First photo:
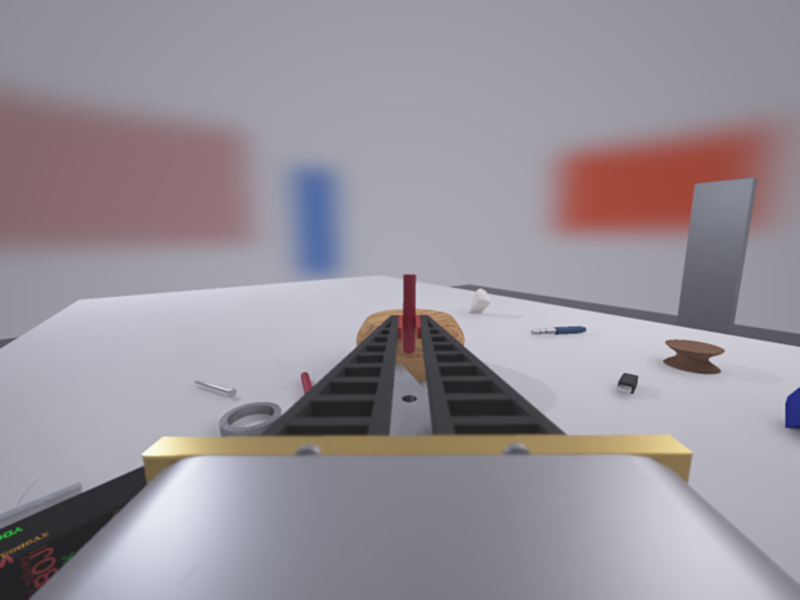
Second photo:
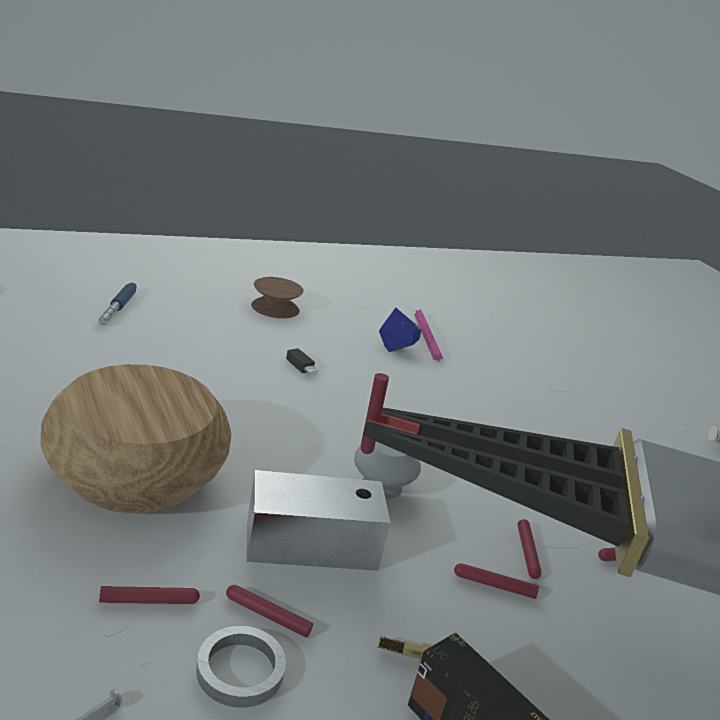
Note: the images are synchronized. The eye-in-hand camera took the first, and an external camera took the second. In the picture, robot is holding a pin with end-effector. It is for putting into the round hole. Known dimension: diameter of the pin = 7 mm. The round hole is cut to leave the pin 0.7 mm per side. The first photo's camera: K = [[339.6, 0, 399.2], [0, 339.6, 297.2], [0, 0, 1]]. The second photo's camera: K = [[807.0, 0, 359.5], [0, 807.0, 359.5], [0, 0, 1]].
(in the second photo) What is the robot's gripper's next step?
Shift the pin 3.4 mm right. Then push it straight in.
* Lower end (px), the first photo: [409, 354]
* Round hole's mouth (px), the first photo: [409, 398]
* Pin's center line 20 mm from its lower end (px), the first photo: [409, 318]
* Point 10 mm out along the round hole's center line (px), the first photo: [409, 381]
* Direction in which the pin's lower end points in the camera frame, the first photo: [0.00, 0.99, 0.15]
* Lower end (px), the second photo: [366, 452]
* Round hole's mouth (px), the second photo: [363, 493]
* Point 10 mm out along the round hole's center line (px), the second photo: [367, 477]
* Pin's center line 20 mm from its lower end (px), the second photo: [373, 418]
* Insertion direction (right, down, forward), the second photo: [-0.19, 0.87, 0.45]
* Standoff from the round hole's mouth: 24.1 mm
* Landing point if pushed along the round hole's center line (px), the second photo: [357, 491]
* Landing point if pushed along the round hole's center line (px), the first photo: [409, 395]
